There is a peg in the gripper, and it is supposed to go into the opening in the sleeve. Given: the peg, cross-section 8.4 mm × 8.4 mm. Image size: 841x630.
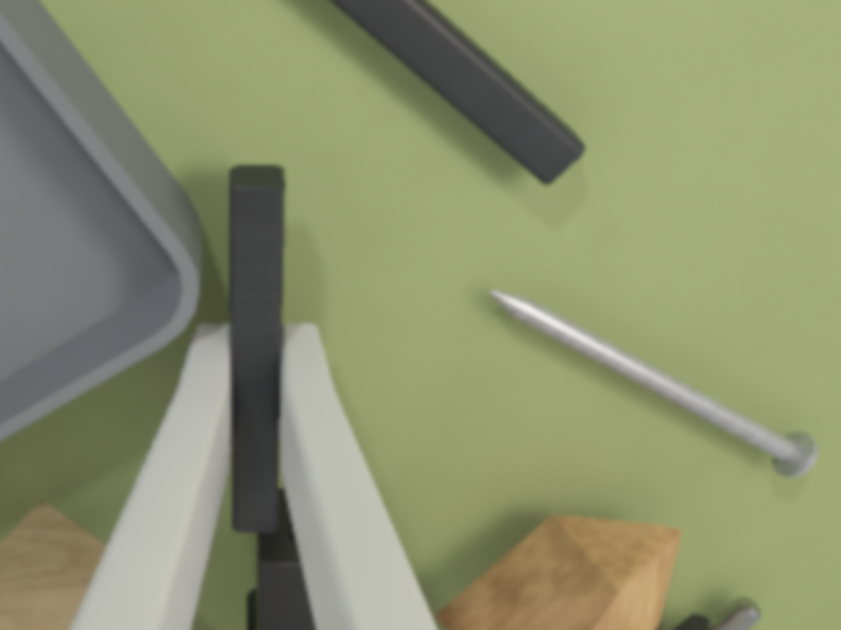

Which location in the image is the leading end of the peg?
[254, 517]

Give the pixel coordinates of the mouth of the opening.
[314, 523]

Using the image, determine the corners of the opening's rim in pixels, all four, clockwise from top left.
[287, 506], [338, 506], [342, 541], [289, 541]

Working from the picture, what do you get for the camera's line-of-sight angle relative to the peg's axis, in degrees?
47.8

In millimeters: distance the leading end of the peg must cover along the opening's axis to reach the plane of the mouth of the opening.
2 mm

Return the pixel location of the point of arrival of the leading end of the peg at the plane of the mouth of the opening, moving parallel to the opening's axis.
[254, 525]

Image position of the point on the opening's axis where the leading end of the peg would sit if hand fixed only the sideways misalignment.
[314, 515]

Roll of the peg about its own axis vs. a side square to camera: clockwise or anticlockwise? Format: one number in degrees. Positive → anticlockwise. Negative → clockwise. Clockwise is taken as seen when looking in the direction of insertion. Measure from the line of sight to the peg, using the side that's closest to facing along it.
-0.1

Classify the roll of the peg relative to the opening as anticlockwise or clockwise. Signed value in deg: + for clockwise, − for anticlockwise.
+1.2
